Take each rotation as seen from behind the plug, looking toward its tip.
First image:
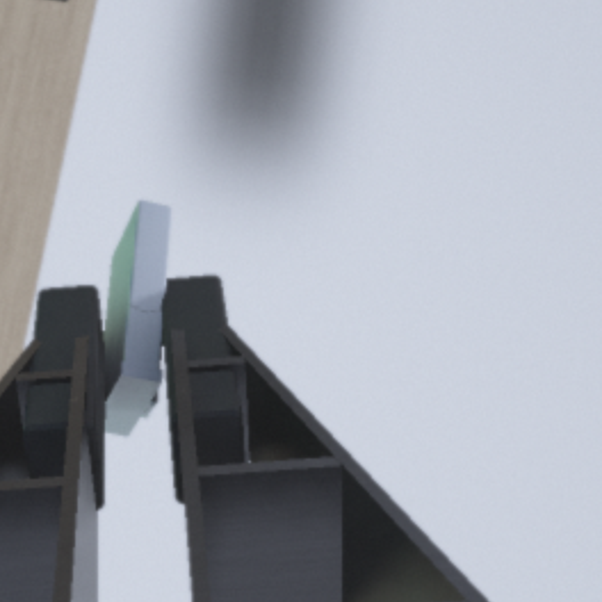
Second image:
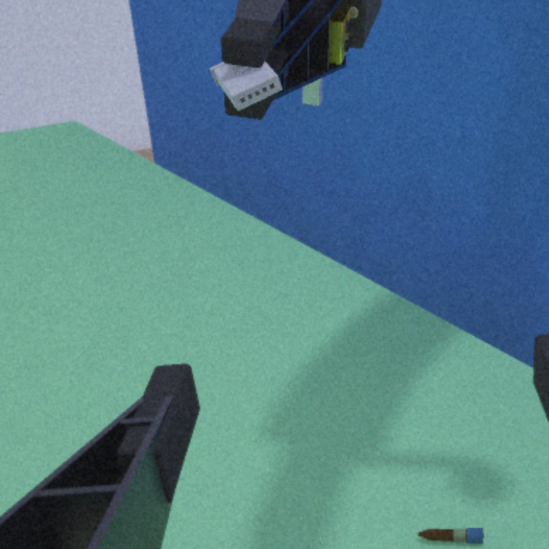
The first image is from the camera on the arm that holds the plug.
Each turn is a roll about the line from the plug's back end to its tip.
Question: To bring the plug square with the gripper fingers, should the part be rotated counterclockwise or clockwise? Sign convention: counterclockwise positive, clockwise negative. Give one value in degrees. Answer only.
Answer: 19

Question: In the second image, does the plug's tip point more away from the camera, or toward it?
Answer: Toward
